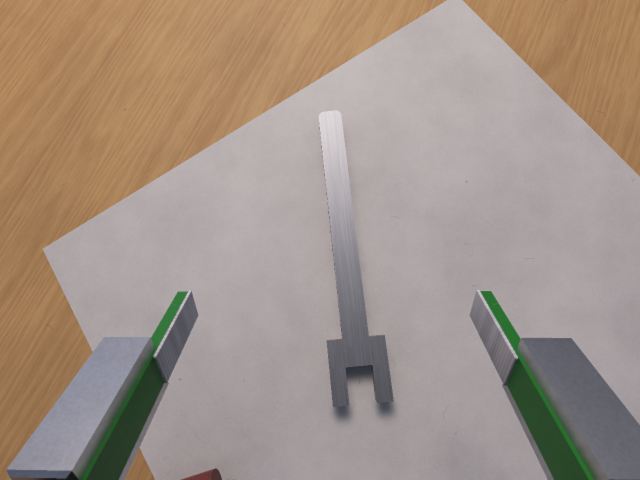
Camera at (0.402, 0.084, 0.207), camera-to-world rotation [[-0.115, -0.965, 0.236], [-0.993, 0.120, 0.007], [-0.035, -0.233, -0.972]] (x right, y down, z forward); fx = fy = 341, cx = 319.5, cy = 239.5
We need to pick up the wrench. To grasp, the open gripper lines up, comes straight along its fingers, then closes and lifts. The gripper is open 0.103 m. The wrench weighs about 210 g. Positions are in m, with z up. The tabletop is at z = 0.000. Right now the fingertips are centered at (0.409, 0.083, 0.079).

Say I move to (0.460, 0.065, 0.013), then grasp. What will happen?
It slips out as the fingers close.

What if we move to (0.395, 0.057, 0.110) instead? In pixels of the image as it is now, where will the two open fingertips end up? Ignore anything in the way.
(244, 336) and (627, 336)

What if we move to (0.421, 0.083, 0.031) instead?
(230, 284) and (430, 283)

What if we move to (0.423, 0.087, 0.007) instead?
(236, 285) and (412, 284)

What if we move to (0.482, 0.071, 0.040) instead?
(242, 167) and (436, 164)

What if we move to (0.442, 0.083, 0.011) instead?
(238, 252) and (413, 251)

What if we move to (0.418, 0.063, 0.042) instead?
(264, 282) and (479, 281)

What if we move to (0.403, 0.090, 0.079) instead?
(179, 321) and (459, 322)

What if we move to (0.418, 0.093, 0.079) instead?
(170, 282) and (442, 281)
